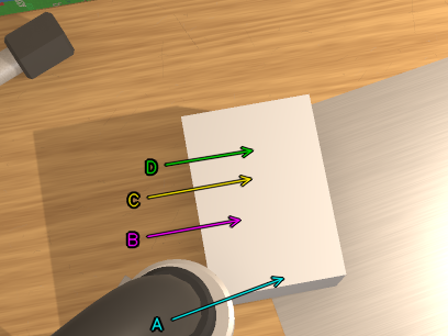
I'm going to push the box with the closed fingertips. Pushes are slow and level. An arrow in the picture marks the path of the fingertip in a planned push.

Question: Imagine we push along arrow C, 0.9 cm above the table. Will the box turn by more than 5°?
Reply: Yes.
